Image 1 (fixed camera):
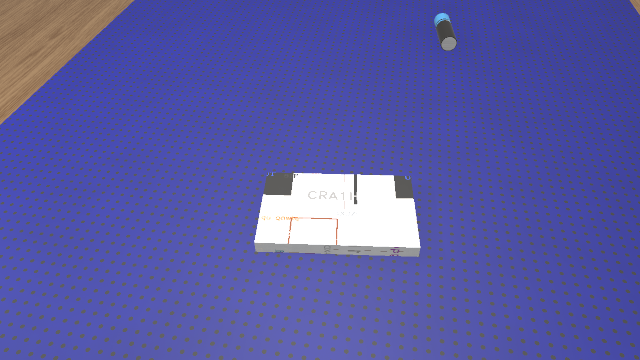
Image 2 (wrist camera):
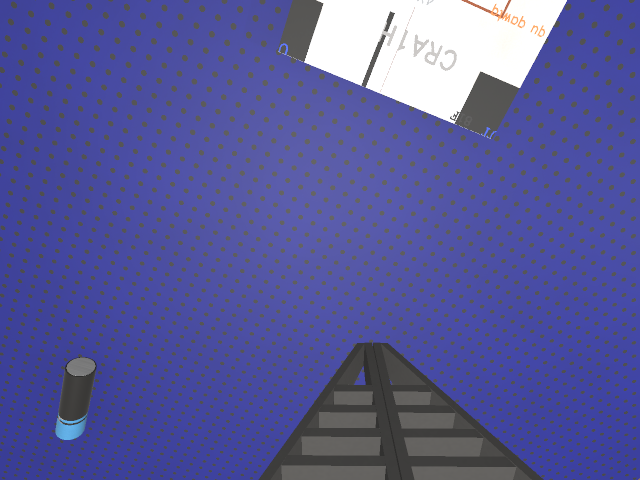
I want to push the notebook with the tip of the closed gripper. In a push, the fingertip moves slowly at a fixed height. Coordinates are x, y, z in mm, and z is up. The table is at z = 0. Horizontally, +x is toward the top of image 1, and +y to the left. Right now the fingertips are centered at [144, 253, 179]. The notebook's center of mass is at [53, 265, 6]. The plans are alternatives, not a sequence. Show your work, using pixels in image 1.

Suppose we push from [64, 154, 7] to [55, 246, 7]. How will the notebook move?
Center of mass: [337, 211]
Path: [464, 201] to [359, 209]
The line of the push goes through the center of mass.
That leaves almost no lever to turn it.
Answer: It slides along with almost no turn.

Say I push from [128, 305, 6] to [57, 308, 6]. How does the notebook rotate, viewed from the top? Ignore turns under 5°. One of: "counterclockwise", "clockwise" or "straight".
Center of mass: [337, 211]
Path: [294, 156] to [288, 208]
Looking along the push, its line passes 43 mm right of the center of mass.
Pushing on the right turns it counterclockwise.
Answer: counterclockwise

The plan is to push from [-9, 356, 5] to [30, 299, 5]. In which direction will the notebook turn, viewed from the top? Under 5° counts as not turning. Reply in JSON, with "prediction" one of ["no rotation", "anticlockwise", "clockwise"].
Center of mass: [337, 211]
Path: [222, 271] to [298, 232]
The line of the push goes through the center of mass.
The fingertip meets that side 53° from head-on, so it slides along it, and the force ends up left of the center of mass.
That turns it clockwise.
Answer: {"prediction": "clockwise"}

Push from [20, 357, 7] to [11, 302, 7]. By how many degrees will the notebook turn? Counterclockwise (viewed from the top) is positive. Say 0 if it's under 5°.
Center of mass: [337, 211]
Path: [226, 240] to [292, 249]
Looking along the push, its line passes 48 mm right of the center of mass.
Pushing on the right turns it counterclockwise.
Answer: 16
